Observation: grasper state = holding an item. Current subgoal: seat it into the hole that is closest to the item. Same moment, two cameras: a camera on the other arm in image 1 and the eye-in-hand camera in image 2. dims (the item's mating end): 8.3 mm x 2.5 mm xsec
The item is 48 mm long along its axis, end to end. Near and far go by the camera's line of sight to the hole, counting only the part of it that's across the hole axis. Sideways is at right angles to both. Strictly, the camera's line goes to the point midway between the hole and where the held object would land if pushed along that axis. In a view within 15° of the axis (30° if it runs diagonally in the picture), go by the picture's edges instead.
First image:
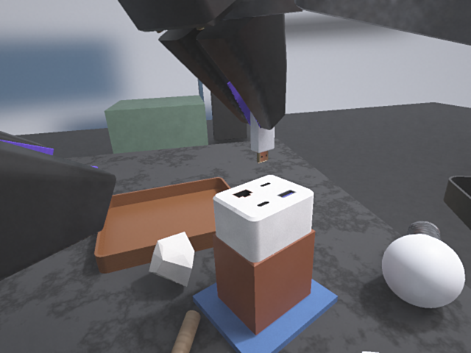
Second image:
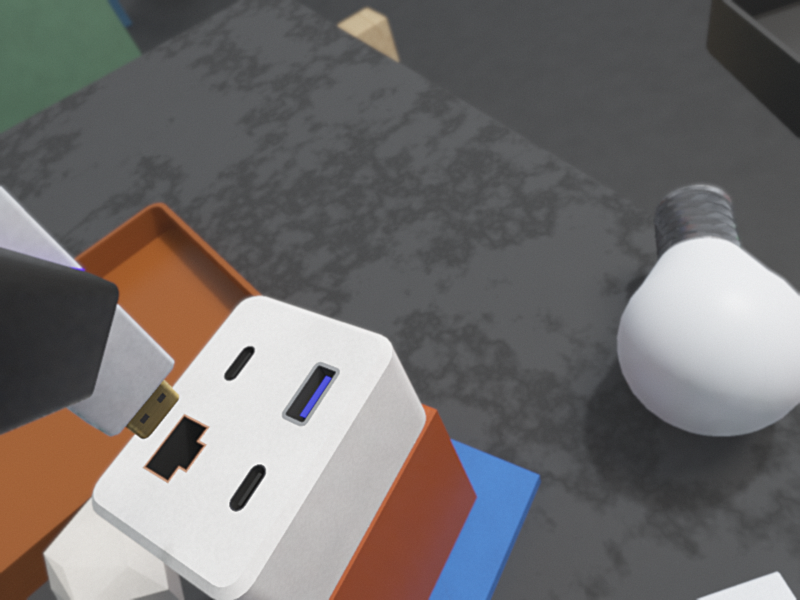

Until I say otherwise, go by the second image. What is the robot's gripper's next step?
It's lined up and straight, so push it straight in.
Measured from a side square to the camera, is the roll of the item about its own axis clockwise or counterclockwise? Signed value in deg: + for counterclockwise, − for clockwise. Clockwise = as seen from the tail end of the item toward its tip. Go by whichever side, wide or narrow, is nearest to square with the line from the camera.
+8
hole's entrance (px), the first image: (263, 203)
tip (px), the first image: (262, 161)
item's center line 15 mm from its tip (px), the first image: (262, 136)
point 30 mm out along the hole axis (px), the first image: (263, 158)
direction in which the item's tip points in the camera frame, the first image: [0.04, 0.93, 0.37]
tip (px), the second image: (160, 416)
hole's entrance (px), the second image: (248, 487)
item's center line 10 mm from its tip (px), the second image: (120, 381)
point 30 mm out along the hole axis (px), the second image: (156, 411)
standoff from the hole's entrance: 28.4 mm
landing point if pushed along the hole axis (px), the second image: (246, 487)
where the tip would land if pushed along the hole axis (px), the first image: (262, 203)
